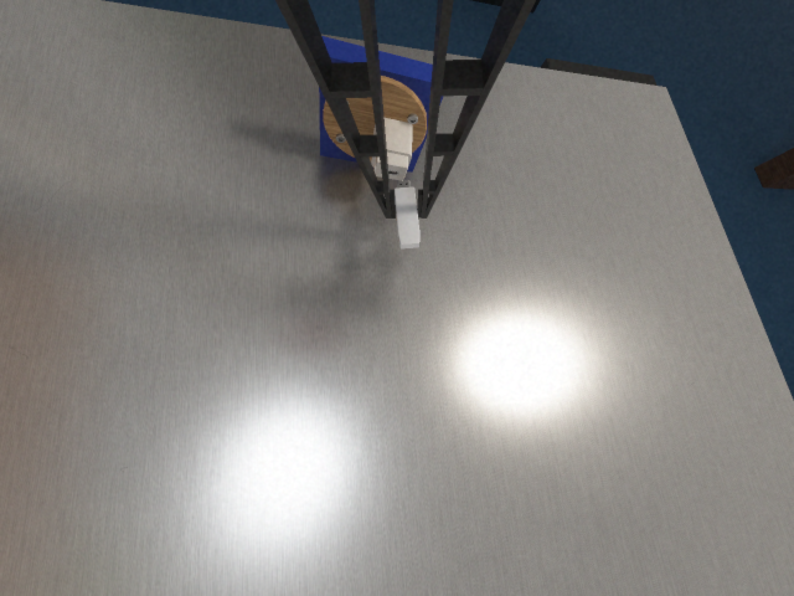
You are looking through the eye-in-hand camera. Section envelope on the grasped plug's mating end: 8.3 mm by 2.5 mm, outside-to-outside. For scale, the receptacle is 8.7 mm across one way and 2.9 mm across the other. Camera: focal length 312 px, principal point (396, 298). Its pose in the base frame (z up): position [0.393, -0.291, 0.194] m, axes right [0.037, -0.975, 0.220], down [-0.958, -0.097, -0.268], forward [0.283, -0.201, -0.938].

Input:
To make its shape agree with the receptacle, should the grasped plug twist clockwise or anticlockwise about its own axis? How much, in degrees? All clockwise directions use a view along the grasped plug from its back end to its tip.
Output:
Hard to tell from this view: somewhere between 24° clockwise and 8° anticlockwise. A closer look or another angle would help.

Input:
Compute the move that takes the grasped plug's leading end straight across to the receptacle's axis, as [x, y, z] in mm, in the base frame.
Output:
[0.0, 9.1, 3.8]

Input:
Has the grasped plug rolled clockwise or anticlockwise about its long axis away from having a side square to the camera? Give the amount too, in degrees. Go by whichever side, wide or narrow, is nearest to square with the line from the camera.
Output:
Hard to tell from this view: somewhere between 18° clockwise and 14° anticlockwise. A closer look or another angle would help.

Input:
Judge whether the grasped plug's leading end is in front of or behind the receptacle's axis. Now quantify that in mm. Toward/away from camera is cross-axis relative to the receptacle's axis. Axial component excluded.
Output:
Behind, 5 mm

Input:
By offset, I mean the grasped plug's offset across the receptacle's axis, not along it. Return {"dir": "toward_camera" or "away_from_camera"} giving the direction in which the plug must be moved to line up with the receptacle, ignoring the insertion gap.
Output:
{"dir": "toward_camera"}

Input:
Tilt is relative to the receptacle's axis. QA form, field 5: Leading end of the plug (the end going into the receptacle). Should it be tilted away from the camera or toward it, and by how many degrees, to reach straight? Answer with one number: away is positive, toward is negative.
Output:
-8°

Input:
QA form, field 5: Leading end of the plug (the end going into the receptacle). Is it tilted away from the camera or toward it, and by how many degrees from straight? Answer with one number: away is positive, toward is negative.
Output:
8°

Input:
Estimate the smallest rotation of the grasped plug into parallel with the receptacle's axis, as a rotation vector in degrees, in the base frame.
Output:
[0, -9, -4]

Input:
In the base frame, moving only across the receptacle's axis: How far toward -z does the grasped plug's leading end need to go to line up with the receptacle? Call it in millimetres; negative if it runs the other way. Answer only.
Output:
-4

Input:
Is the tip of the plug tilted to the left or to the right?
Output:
The tip is tilted to the left.

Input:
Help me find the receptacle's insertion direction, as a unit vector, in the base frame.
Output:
[1.00, 0.00, 0.00]

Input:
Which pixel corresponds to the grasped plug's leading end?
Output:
(403, 181)

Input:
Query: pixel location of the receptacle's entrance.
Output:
(390, 172)

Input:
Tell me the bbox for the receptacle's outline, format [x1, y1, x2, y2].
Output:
[383, 169, 397, 174]

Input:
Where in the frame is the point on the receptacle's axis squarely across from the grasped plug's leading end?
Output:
(390, 175)

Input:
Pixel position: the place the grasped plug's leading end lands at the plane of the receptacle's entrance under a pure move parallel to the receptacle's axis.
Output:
(403, 178)

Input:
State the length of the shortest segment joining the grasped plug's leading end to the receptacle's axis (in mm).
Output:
10 mm
